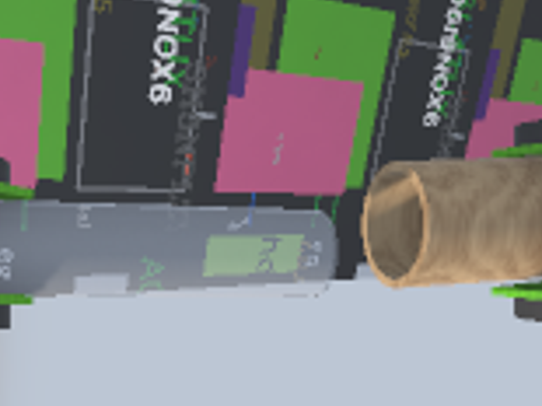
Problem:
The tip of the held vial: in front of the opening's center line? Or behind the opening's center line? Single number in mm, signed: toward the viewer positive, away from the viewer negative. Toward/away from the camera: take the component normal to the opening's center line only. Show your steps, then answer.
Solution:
Tip at (319, 254), opening at (393, 225)
Gap along the axis ≈ 10.7 mm
Pushed straight in, it lands at (384, 250)
Its miss has a component of 9.1 px away from the viewer
Scale that way ≈ 3.43 px/mm
Offset = 9.1 / 3.43 = 2.7 mm
Final answer: -2.7
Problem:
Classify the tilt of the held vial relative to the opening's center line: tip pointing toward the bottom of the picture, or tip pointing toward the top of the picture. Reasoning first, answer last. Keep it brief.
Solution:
Tip at (319, 254)
30 mm back along its center line: (126, 250)
If it were straight, that would be at (127, 266)
The difference has a component of 15.4 px toward the top of the picture
At about 6.93 px/mm, that's 15.4 / 6.93 = 2.2 mm
Its tail end leans asin(2.2 / 30) = 4° that way, so its tip points toward the bottom of the picture
Final answer: Down
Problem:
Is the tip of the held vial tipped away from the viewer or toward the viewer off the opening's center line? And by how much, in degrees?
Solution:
0°
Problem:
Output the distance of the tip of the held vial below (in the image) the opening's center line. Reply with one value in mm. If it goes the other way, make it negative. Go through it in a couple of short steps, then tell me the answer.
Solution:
Tip at (319, 254), opening at (393, 225)
Gap along the axis ≈ 10.7 mm
Pushed straight in, it lands at (384, 250)
Its miss has a component of 24.4 px toward the bottom of the picture
Scale that way ≈ 6.59 px/mm
Offset = 24.4 / 6.59 = 3.7 mm
Final answer: 3.7
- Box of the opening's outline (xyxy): [366, 171, 423, 278]
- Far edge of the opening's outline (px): (366, 228)
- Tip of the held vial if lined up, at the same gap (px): (327, 229)
